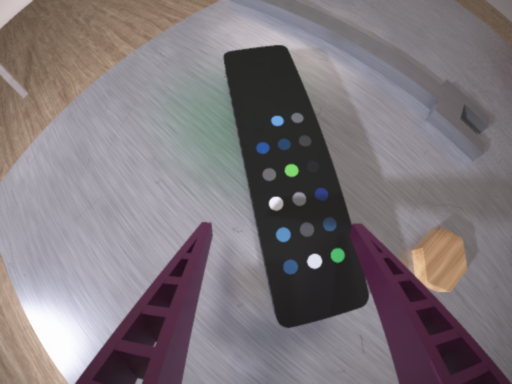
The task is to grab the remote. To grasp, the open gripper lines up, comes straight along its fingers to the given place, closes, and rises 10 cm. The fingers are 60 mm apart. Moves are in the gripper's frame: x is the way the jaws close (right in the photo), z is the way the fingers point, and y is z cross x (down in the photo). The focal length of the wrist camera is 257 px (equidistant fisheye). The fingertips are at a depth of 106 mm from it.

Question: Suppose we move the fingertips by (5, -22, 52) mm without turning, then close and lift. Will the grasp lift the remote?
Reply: Yes.
